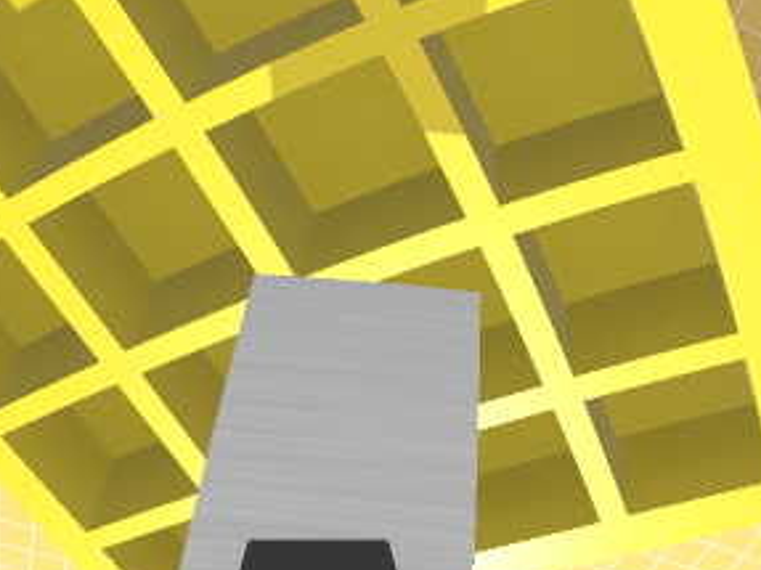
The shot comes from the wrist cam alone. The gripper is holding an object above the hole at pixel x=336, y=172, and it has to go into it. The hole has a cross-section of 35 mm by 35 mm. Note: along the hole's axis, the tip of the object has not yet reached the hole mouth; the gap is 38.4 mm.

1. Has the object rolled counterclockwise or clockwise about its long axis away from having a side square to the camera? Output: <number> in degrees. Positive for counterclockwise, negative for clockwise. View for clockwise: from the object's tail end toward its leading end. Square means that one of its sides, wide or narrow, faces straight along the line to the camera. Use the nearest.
4

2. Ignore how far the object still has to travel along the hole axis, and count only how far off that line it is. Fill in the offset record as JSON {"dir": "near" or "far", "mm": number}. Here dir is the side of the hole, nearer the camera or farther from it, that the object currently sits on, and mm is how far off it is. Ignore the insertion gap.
{"dir": "far", "mm": 13.6}

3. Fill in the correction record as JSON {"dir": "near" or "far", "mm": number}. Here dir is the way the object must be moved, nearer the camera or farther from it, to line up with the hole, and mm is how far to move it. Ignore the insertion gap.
{"dir": "near", "mm": 13.6}

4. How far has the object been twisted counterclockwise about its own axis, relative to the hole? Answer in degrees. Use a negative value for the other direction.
-28

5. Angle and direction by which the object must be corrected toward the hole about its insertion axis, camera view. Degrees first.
28° counterclockwise

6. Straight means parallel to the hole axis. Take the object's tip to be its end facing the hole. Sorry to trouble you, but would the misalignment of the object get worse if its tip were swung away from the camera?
No

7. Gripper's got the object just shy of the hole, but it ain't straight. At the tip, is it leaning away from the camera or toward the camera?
Toward

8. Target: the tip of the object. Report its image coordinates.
(363, 362)

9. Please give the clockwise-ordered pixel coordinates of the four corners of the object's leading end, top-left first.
(254, 272), (480, 291), (457, 444), (263, 426)

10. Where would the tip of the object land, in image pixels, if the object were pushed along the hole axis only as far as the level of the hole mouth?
(380, 246)

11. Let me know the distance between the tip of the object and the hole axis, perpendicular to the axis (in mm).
17.0
